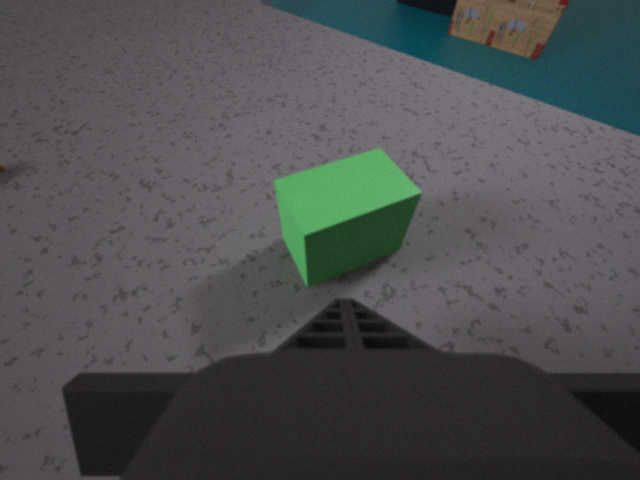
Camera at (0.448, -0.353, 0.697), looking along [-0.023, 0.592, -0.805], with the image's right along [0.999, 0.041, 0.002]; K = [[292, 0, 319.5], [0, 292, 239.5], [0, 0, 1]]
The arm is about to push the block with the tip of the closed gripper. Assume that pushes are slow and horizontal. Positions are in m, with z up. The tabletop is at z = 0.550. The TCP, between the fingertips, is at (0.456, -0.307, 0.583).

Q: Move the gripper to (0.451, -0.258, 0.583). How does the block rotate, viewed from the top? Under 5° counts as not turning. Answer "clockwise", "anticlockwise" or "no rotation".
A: clockwise
